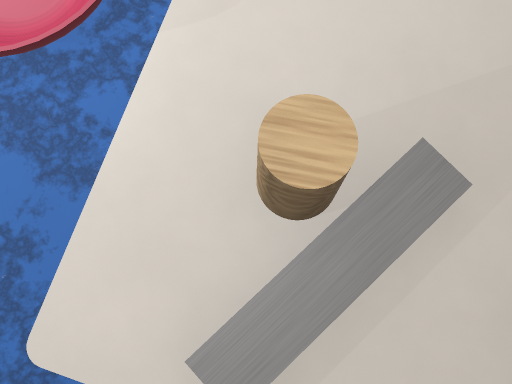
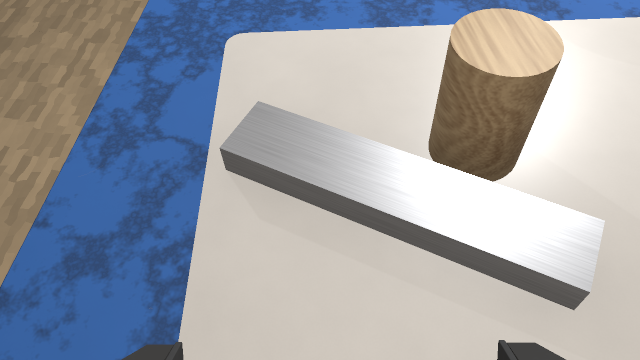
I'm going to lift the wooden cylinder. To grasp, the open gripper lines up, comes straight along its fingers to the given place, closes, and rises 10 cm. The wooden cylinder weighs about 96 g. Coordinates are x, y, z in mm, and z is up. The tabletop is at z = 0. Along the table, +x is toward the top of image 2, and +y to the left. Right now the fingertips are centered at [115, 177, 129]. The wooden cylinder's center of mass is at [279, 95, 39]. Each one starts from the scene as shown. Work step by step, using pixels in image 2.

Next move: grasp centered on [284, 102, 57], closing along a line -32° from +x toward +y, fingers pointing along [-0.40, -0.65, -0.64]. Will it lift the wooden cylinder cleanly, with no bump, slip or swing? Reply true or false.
Open fingertips: [458, 103] and [501, 35]
Their height above the table: 57 mm
Way in: clear.
The fingers overlap it by 26 mm from their tips.
Width at the pads: 49 mm
Once gripped, the pads press on it about 15° from head-on.
Weight: about 96 g
Center of mass: [487, 100]
The pads can hold that.
Answer: true

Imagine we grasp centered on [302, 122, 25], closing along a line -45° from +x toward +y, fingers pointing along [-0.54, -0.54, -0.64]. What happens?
Open fingertips: [393, 118] and [457, 66]
Their height above the table: 25 mm
Way in: clear.
Between the pads: nothing. They close 9 mm short of it.
Answer: The fingers miss it, and close on air.

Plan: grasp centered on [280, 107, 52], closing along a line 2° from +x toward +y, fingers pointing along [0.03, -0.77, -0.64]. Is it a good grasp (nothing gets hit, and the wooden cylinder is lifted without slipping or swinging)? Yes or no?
Open fingertips: [458, 45] and [484, 124]
Their height above the table: 52 mm
Way in: clear.
The fingers overlap it by 22 mm from their tips.
Width at the pads: 47 mm
Once gripped, the pads press on it about 20° from head-on.
Weight: about 96 g
Center of mass: [487, 100]
The pads can hold that.
Answer: Yes
